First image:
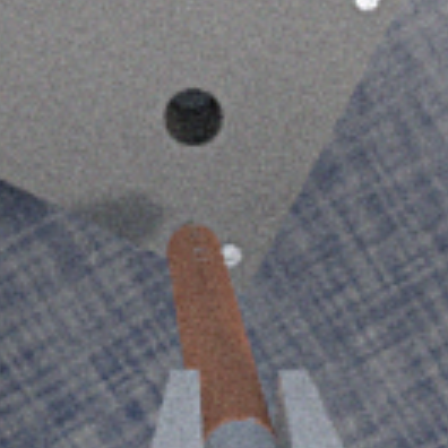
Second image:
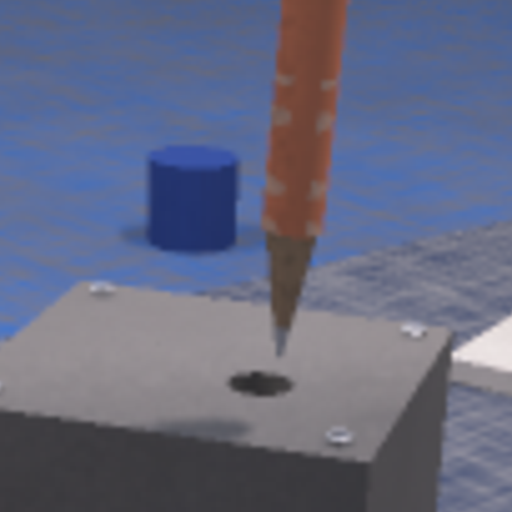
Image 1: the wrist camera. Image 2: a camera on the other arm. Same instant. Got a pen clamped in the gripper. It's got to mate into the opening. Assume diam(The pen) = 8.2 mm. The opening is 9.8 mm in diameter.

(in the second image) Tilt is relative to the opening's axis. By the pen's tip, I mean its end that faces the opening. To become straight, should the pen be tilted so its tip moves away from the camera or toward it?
It should be tilted so its tip moves away from the camera.
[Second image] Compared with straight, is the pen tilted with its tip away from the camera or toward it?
It's tilted with its tip toward the camera.
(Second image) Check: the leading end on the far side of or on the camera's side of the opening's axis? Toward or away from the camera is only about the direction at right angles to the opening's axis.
Camera's side
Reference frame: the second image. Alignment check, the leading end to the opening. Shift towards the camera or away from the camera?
Away
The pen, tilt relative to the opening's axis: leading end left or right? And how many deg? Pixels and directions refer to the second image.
2.6 degrees left
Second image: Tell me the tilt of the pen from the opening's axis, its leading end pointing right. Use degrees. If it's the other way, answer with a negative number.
-2.6
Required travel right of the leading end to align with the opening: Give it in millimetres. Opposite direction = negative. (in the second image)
-2
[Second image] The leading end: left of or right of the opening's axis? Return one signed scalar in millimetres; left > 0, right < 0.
-2
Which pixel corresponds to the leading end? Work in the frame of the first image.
(187, 222)
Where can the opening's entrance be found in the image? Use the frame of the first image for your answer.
(193, 117)
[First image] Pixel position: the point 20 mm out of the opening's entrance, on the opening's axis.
(194, 143)
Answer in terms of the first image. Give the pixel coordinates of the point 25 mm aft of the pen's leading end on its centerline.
(196, 264)
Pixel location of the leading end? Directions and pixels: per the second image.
(279, 356)
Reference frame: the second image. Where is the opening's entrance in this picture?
(261, 384)
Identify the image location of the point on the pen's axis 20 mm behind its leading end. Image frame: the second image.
(294, 208)
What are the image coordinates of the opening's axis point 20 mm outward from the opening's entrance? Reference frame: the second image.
(267, 246)
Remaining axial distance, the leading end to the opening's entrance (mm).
9 mm
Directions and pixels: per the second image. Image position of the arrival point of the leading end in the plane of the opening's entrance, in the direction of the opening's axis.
(275, 422)
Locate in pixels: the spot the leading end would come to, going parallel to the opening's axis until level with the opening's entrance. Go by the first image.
(187, 207)
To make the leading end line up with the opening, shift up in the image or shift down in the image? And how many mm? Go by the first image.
15 mm up
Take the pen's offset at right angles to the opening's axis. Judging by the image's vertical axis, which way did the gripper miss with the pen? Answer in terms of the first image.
Down
